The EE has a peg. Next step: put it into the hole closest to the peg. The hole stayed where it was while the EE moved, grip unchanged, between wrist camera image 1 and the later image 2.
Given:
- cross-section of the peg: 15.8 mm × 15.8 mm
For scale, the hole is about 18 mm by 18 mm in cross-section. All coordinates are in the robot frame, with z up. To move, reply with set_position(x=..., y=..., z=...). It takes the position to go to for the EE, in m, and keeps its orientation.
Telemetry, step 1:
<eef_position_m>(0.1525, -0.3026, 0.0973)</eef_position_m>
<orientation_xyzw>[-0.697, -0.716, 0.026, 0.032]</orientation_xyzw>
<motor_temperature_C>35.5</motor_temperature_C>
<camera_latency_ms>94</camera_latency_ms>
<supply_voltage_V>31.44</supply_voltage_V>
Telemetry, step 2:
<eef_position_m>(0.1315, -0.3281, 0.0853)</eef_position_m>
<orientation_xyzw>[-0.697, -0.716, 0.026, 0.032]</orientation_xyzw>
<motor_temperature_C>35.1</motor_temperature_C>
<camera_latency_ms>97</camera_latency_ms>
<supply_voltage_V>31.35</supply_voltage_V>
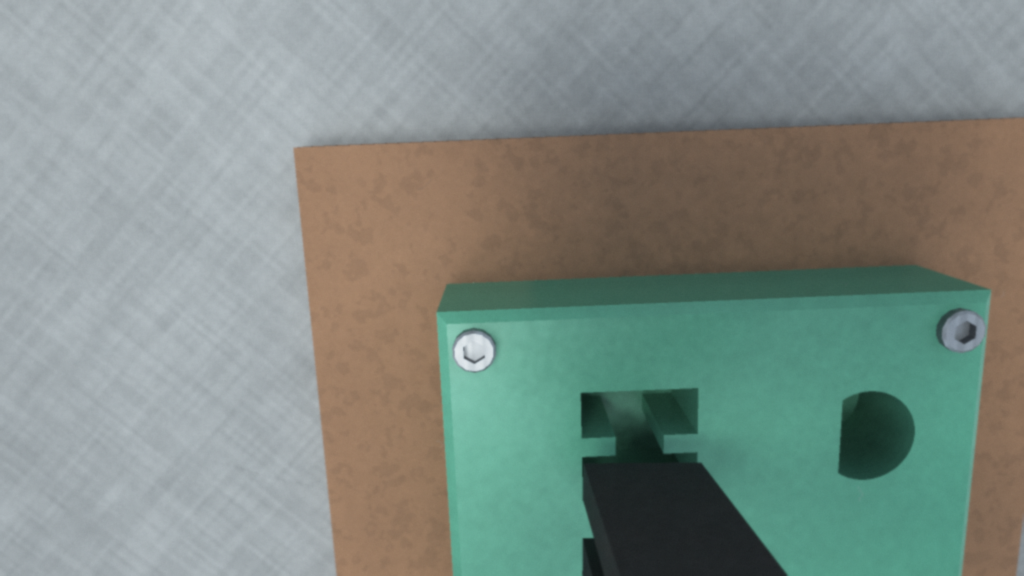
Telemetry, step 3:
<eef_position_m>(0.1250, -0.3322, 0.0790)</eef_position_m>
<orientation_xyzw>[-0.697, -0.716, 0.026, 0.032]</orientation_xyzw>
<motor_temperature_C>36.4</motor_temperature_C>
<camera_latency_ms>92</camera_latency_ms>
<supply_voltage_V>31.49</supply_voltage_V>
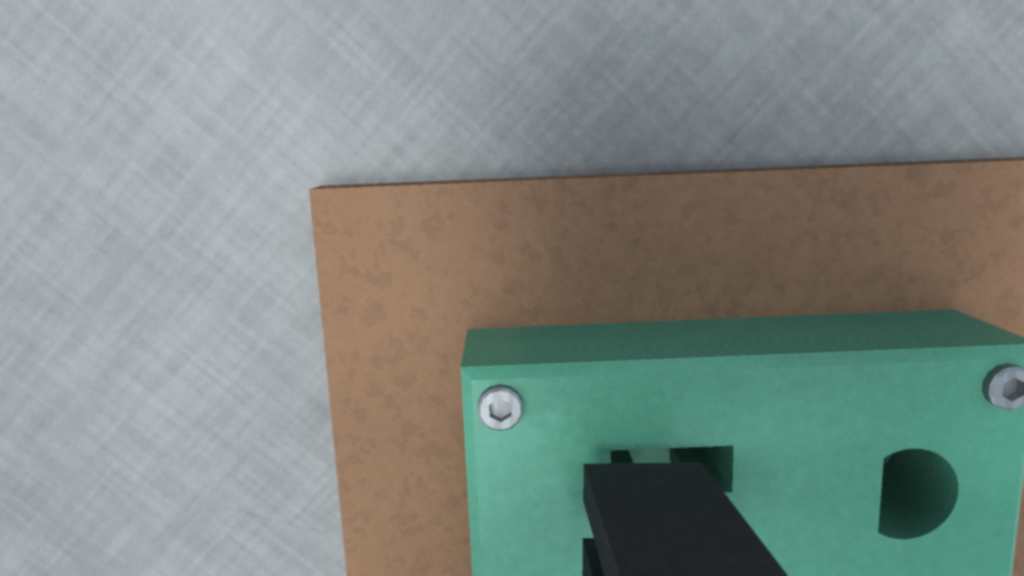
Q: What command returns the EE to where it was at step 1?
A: set_position(x=0.1525, y=-0.3026, z=0.0973)
